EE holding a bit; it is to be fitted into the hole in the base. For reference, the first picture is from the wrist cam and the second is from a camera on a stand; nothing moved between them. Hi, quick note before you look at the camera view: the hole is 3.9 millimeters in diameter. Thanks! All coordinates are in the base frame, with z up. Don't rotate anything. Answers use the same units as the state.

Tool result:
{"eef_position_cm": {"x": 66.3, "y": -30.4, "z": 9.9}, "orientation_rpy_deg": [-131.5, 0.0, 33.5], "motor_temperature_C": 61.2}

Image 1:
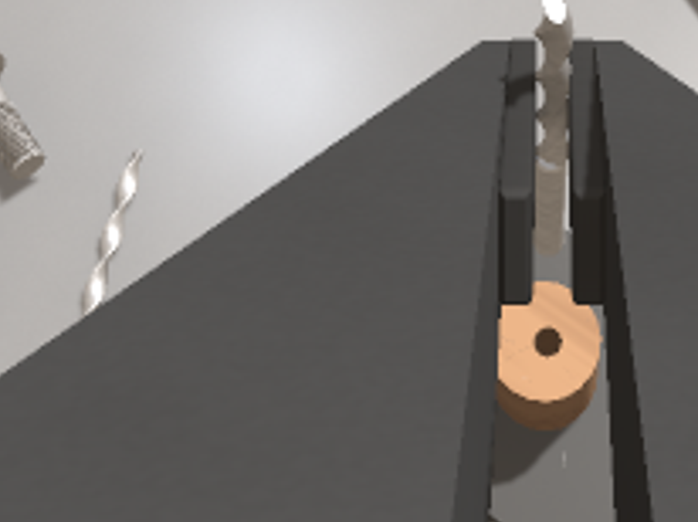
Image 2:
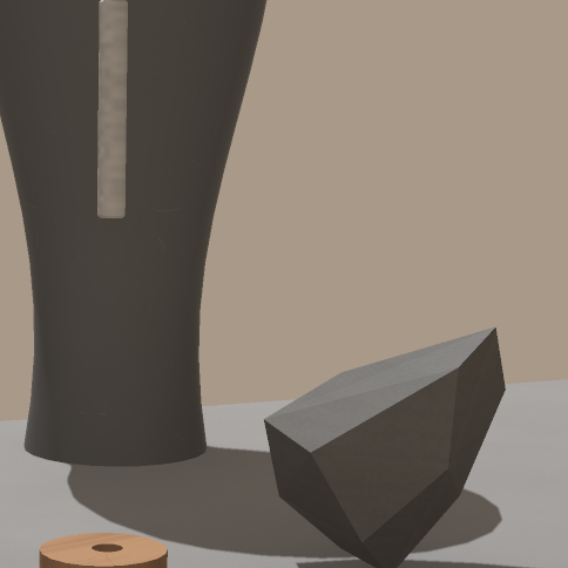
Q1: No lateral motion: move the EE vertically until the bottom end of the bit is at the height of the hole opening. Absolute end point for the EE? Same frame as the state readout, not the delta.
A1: {"x": 66.3, "y": -30.4, "z": 5.8}
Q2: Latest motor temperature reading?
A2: 61.2 C
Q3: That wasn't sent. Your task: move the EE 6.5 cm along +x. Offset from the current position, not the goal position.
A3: {"x": 6.5, "y": 0.0, "z": 0.0}
